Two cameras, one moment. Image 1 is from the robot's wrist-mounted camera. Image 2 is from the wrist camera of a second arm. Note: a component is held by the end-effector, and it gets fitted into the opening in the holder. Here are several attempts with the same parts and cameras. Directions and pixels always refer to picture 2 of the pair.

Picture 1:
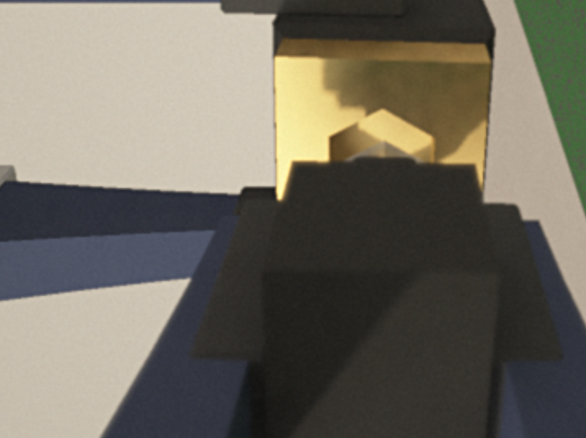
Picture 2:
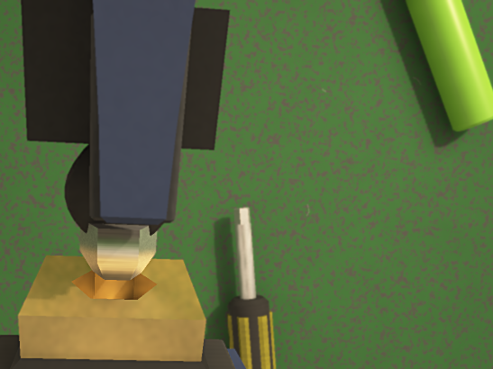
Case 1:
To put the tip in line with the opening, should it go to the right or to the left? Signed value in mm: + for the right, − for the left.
0
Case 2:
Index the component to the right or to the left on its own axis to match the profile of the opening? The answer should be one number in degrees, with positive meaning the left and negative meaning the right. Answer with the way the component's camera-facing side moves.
0
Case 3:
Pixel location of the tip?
(117, 271)

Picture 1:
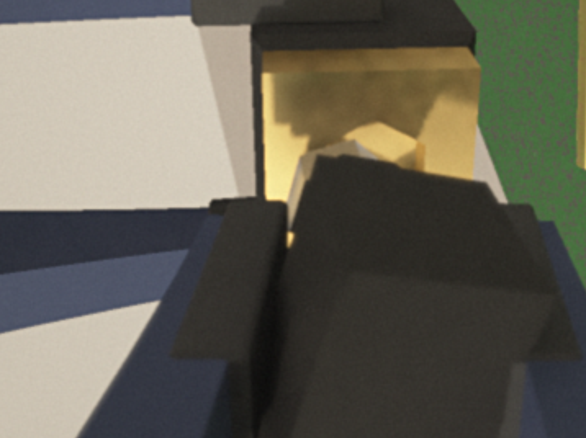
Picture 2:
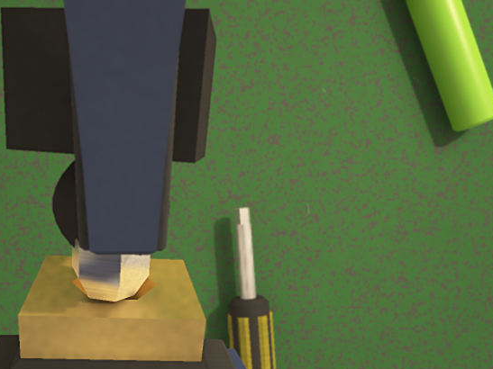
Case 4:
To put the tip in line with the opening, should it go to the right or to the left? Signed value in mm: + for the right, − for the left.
1
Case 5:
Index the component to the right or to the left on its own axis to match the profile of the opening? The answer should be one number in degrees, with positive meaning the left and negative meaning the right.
-15
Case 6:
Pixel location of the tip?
(109, 291)

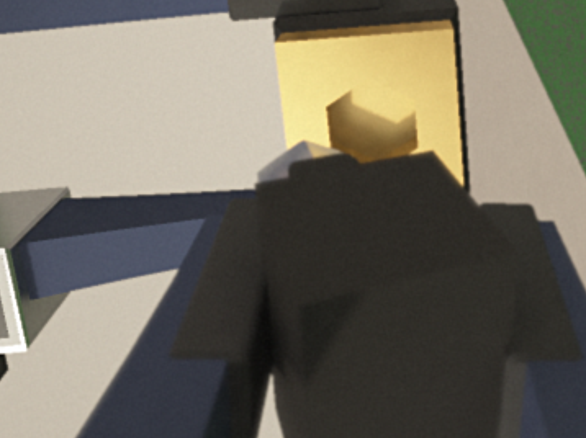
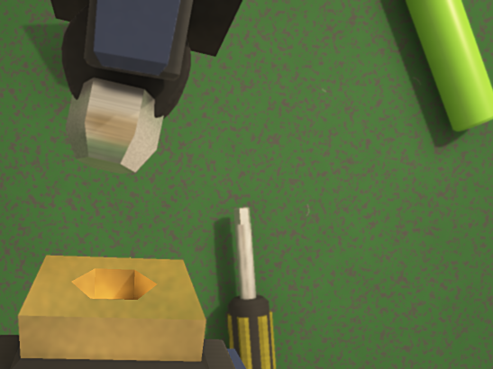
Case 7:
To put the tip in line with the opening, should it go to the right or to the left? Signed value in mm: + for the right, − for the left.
2
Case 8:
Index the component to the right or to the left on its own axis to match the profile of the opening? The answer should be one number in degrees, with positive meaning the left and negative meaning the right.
-3
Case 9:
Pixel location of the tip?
(105, 165)

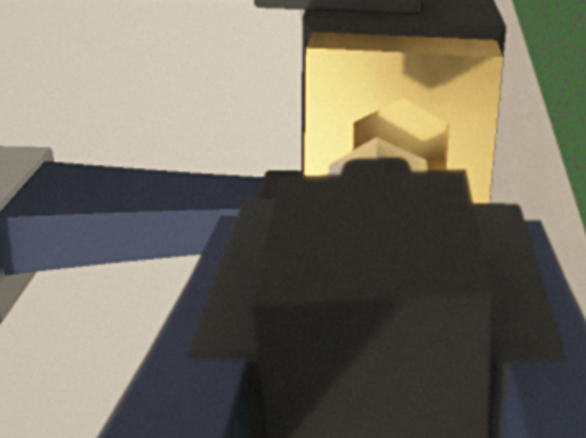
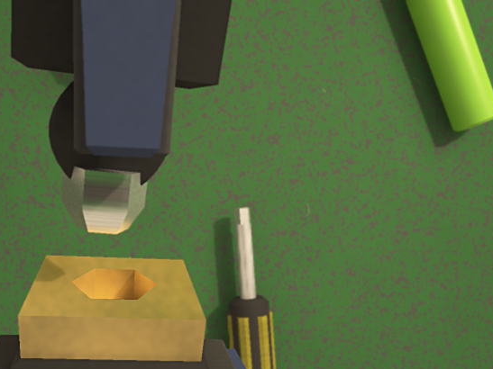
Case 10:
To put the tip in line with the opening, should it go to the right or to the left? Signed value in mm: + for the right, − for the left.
2
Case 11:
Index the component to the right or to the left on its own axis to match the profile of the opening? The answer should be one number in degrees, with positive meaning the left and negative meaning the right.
4
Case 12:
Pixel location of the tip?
(101, 226)

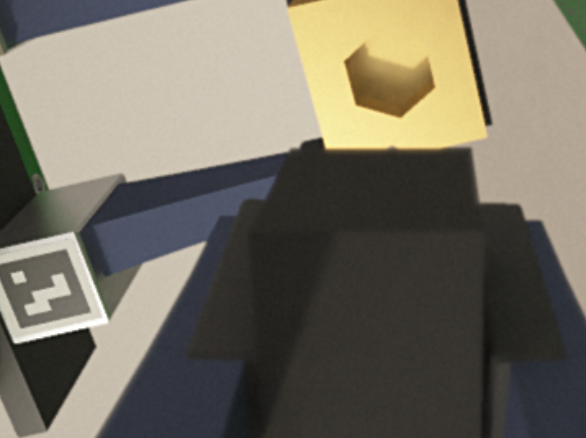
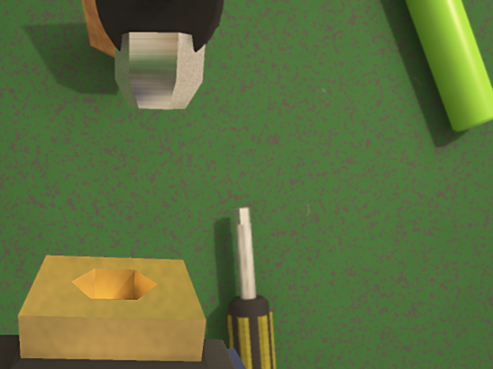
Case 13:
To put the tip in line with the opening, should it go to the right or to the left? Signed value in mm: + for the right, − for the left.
-5
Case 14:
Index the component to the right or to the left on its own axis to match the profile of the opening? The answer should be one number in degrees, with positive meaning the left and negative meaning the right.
-12
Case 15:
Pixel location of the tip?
(157, 107)

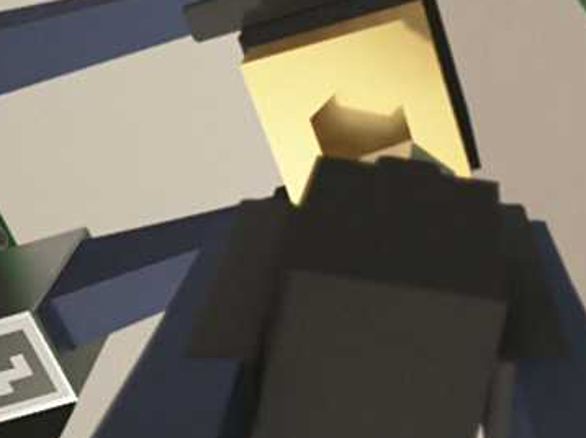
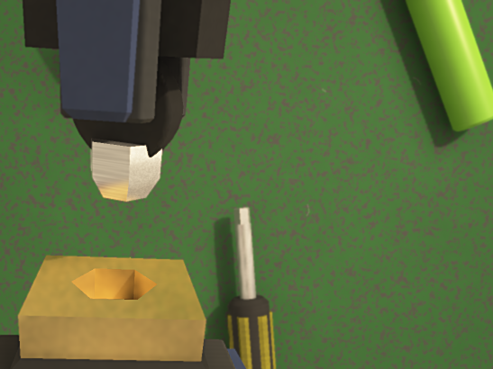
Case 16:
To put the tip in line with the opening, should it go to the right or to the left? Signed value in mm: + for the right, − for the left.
-1
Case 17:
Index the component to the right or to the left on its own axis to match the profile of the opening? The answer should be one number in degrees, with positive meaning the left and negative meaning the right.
-24
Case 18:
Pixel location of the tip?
(123, 193)
